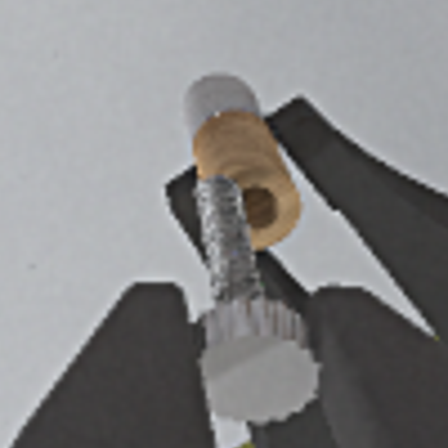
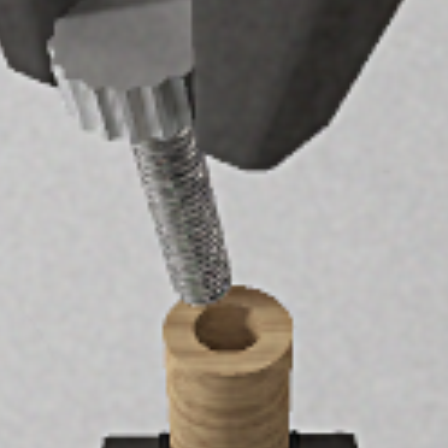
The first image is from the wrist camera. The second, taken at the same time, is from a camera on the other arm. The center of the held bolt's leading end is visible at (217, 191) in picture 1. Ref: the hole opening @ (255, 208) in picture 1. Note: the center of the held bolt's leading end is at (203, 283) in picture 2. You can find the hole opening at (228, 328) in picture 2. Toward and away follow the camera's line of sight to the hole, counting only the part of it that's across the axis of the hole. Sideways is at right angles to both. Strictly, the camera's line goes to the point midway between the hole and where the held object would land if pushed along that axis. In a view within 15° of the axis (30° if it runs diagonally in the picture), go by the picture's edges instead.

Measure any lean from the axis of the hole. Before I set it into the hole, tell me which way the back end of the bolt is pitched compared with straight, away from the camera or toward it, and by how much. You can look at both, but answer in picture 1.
Away from the camera by 12°
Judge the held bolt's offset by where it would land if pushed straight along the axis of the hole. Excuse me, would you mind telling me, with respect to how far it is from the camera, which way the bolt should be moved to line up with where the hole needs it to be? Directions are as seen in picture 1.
Farther from the camera
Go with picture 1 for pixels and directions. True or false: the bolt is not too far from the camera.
True
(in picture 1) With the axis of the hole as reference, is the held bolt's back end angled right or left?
Left
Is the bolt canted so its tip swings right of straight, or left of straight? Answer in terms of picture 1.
Right
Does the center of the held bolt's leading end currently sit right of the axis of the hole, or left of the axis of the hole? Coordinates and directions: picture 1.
Left
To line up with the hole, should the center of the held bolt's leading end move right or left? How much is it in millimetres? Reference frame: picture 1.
Right, 4.0 mm
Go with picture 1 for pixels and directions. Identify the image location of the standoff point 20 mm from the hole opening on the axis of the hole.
(284, 288)
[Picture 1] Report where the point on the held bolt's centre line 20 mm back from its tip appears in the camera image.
(238, 299)
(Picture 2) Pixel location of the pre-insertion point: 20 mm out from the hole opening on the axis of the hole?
(226, 154)
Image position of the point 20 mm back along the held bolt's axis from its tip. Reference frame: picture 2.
(165, 139)
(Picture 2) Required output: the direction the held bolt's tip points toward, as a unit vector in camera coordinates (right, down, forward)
[0.15, 0.72, 0.68]
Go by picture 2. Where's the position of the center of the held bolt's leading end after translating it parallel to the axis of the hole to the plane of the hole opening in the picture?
(203, 289)
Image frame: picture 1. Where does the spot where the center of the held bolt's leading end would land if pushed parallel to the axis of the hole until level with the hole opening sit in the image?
(216, 188)
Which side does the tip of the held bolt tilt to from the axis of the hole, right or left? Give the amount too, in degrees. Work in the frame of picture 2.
Right, 8°
